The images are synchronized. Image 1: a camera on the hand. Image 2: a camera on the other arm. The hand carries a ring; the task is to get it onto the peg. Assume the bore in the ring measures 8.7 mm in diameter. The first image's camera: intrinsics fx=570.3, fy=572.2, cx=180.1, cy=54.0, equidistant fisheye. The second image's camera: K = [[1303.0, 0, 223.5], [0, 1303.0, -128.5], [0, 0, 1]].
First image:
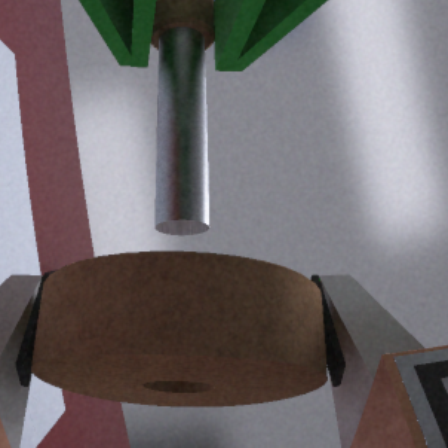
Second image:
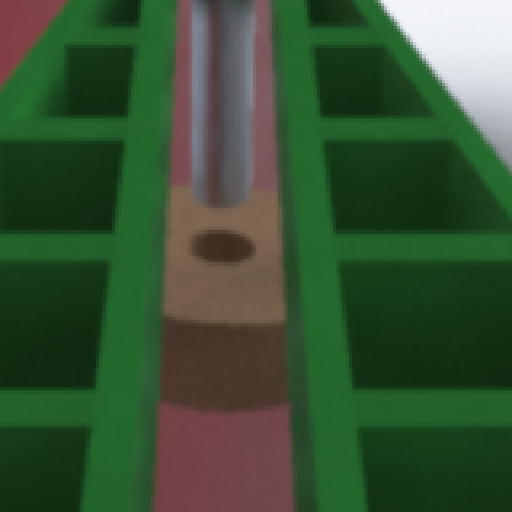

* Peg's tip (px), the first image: (182,228)
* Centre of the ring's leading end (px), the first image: (181,304)
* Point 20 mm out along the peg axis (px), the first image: (182,381)
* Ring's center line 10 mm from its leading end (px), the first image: (179,379)
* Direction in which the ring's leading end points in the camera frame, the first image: [0.03, -0.73, 0.69]
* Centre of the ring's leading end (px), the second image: (221,246)
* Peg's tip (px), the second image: (220,191)
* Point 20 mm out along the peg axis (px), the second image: (219,324)
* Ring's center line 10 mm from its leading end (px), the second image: (216,318)
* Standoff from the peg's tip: 10 mm
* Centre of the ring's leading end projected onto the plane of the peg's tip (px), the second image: (222,180)
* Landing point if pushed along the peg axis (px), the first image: (181,232)
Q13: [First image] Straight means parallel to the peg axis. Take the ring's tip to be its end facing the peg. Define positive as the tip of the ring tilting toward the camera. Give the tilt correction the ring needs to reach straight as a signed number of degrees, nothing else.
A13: 9
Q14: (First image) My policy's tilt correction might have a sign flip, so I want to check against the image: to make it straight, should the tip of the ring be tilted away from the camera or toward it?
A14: The tip should be tilted toward the camera.
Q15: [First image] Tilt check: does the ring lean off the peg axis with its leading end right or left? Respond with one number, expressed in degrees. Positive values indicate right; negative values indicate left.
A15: 2
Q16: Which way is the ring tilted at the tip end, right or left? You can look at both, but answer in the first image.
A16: Right
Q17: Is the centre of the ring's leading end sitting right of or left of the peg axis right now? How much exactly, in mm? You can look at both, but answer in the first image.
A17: 0 mm
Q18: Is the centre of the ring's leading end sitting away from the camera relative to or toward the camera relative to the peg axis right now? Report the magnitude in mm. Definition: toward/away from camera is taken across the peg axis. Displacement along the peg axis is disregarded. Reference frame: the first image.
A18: 2 mm away
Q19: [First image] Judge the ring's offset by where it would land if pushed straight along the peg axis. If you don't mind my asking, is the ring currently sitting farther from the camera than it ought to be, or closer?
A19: farther
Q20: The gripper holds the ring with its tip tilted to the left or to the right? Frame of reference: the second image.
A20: The tip is tilted to the right.
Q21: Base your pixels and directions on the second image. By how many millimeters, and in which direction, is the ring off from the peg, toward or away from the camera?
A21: 2 mm away from the camera
